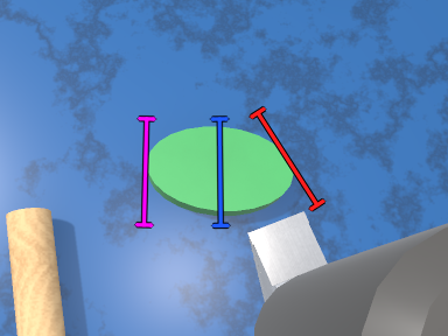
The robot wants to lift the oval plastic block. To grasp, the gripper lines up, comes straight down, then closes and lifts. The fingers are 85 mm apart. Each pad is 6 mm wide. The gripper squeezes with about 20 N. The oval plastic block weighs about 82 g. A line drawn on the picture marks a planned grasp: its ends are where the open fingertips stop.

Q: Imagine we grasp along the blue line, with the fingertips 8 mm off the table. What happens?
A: It's held firmly, and lifts cleanly.
